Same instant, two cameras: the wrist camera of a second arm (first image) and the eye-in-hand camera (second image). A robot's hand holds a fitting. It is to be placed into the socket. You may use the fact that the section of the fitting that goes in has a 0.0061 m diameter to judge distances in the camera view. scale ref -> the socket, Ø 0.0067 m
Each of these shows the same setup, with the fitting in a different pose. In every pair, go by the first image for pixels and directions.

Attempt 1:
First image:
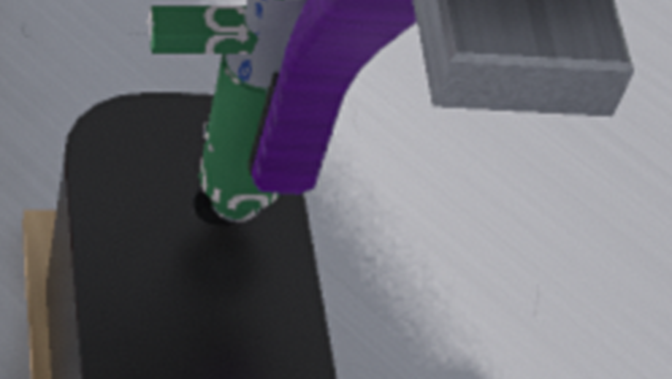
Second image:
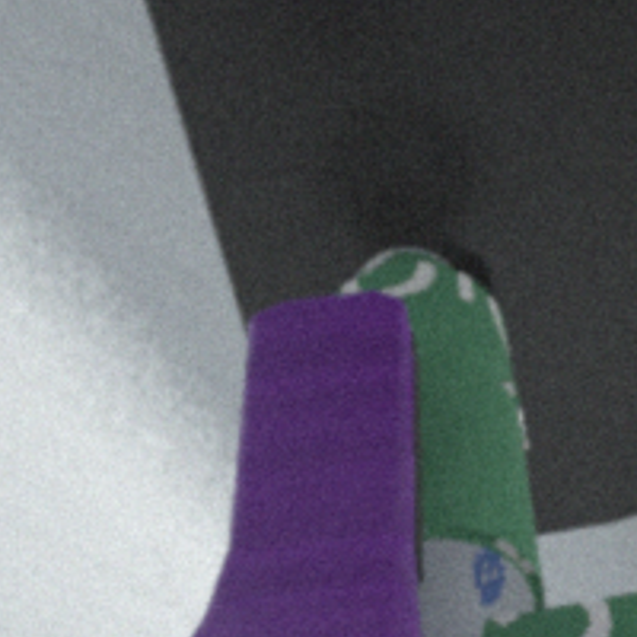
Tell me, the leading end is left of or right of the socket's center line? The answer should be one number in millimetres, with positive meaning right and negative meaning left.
2

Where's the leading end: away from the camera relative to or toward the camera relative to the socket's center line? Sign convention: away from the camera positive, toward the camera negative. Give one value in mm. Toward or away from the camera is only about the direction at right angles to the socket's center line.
-2
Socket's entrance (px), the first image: [219, 204]

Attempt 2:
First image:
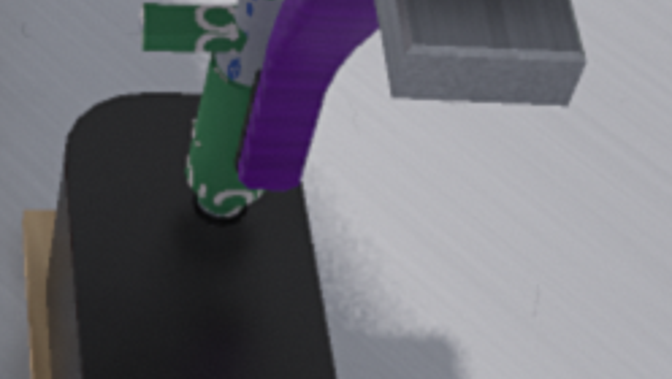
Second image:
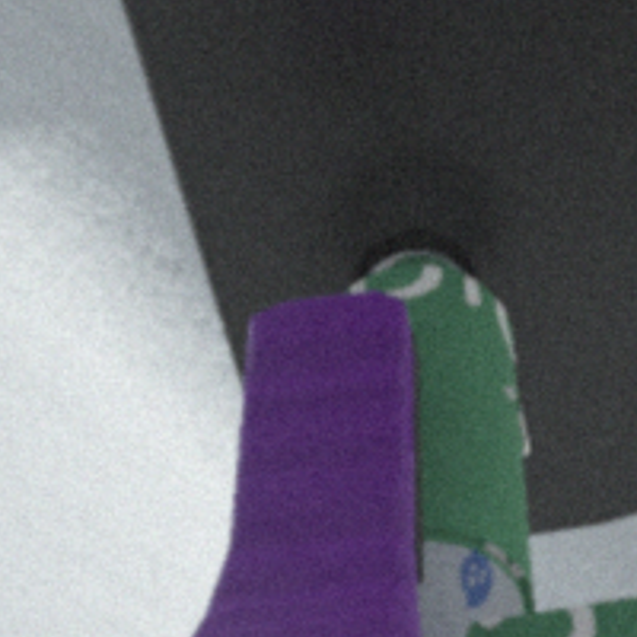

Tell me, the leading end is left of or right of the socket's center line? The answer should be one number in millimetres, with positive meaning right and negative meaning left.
0

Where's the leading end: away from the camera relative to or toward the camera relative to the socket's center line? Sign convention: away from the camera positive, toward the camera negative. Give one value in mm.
0
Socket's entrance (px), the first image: [219, 204]

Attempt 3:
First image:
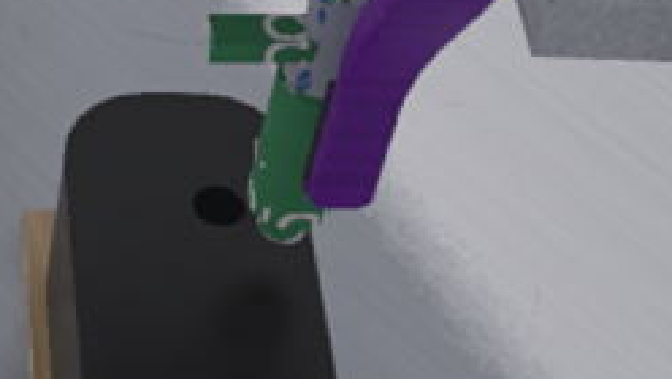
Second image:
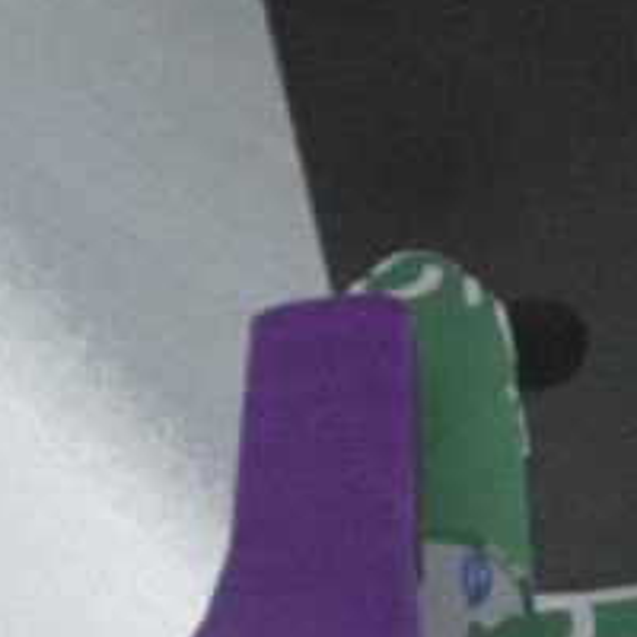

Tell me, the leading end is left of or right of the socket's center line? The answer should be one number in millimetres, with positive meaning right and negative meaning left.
8

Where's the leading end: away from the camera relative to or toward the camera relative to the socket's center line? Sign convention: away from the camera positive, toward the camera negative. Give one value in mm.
-7
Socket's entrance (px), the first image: [219, 204]

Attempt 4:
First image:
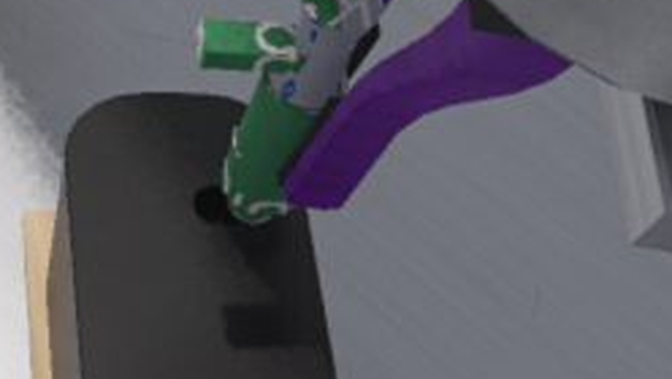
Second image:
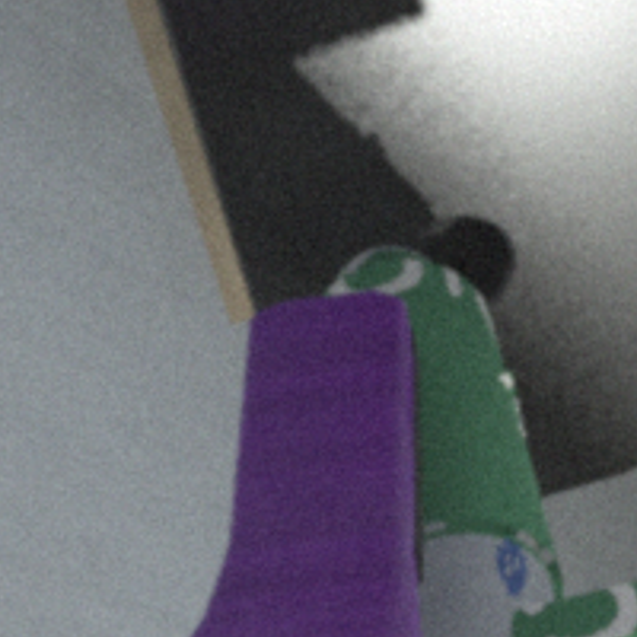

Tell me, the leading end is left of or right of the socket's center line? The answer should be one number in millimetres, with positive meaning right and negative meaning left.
4
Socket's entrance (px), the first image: [219, 204]

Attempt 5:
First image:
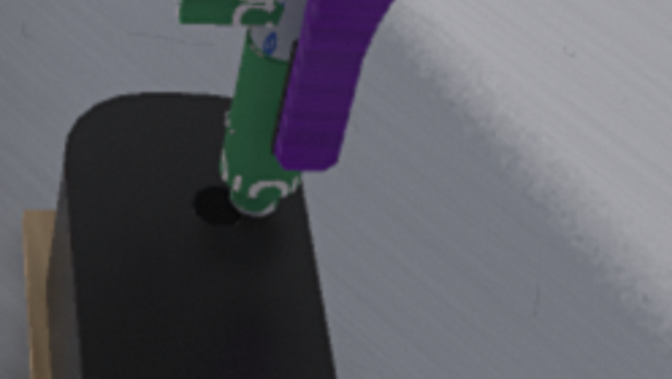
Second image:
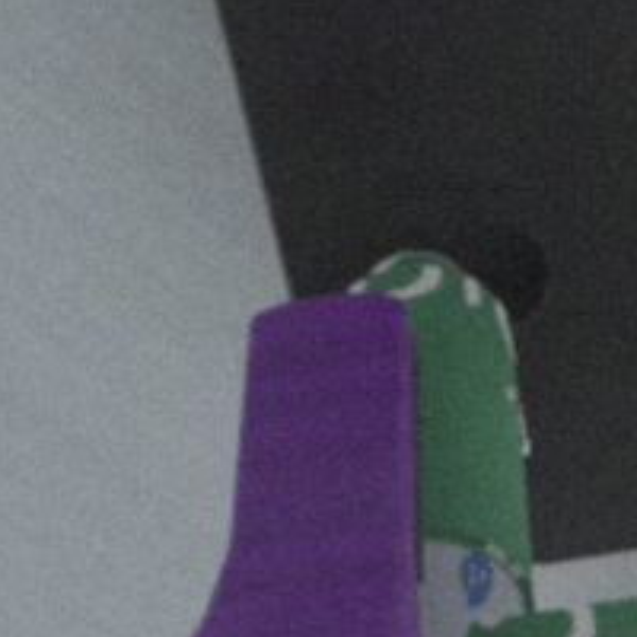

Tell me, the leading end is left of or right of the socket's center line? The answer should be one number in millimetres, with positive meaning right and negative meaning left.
4
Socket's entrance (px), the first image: [219, 204]

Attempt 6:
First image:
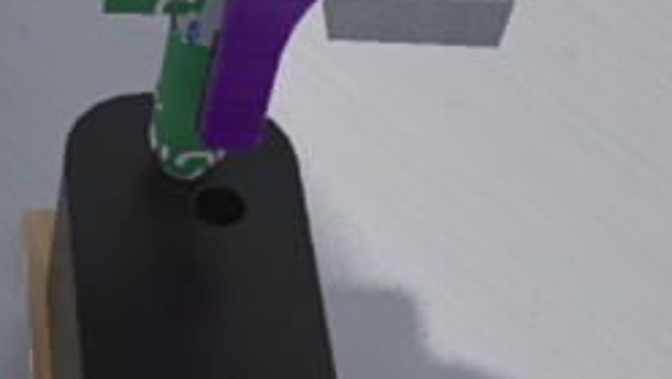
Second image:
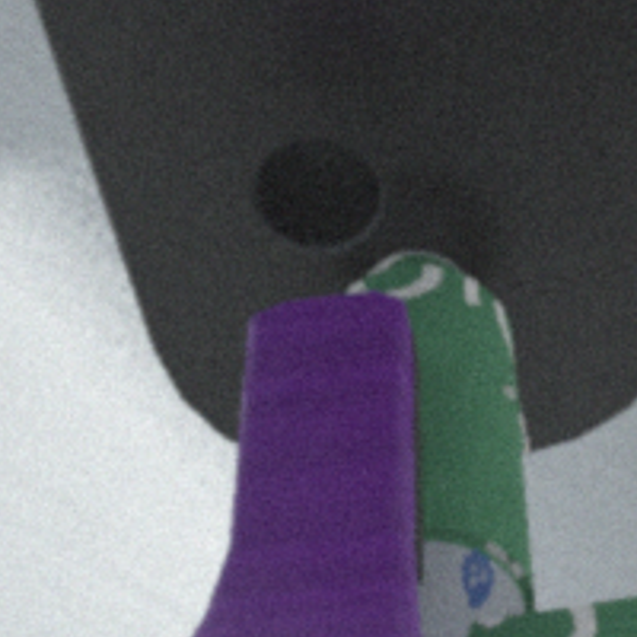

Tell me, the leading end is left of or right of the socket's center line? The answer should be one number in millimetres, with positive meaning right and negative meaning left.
-6

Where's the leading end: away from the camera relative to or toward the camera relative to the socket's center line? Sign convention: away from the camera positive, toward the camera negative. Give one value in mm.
6
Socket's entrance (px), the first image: [219, 204]
